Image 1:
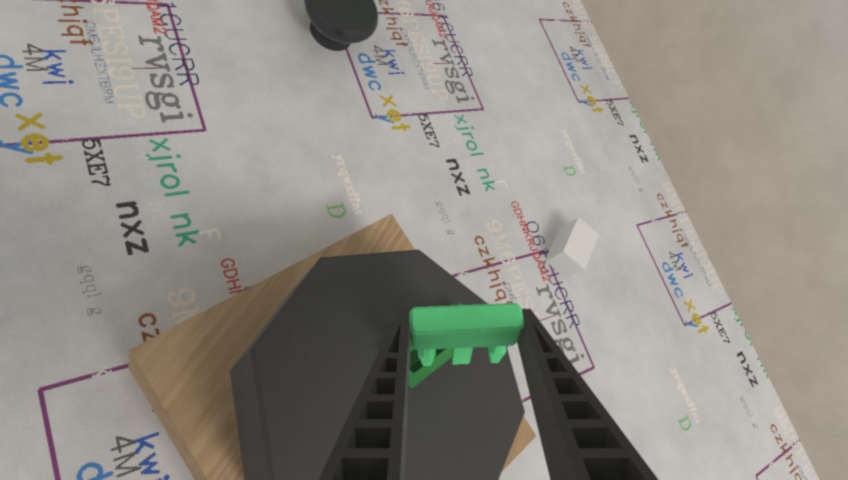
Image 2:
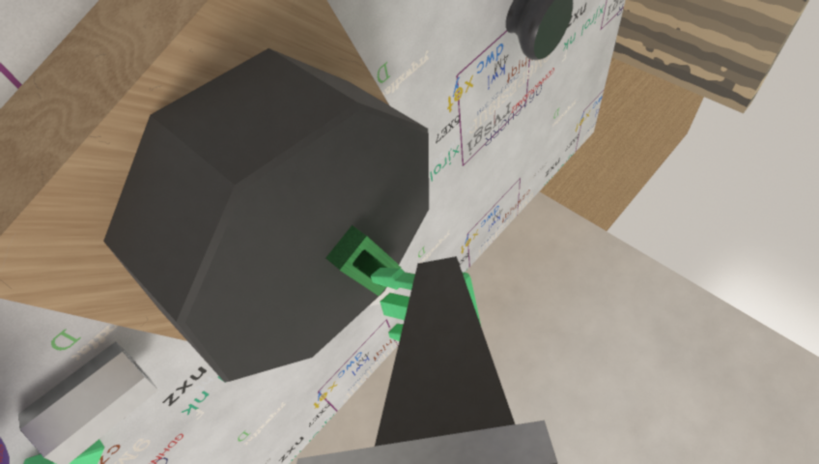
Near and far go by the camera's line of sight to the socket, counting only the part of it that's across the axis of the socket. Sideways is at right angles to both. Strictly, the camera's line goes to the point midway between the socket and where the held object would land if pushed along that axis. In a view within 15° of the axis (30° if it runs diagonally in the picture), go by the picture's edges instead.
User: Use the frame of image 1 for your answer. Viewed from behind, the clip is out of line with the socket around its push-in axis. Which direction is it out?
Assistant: Clockwise
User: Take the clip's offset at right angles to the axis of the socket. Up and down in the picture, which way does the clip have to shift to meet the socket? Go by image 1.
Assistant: Up
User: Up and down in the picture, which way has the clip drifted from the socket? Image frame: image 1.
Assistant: Down
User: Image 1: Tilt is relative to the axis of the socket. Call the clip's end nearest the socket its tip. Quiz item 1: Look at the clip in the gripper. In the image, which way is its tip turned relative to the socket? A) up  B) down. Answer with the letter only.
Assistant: B
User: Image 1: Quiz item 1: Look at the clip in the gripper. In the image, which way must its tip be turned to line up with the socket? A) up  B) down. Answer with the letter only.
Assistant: A
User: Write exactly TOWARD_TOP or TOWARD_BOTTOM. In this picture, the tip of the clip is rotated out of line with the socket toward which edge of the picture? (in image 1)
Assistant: TOWARD_BOTTOM
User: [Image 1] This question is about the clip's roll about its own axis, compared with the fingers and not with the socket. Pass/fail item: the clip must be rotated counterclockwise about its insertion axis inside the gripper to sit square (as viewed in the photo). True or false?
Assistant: False
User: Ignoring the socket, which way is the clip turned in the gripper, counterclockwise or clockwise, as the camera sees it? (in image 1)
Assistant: It's turned counterclockwise in the gripper.
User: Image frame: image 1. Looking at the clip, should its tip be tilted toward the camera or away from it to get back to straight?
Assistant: toward
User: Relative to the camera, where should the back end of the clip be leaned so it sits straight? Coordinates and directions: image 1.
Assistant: Away from the camera
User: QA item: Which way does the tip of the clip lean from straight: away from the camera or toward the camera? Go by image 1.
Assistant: The tip leans 22° away from the camera.
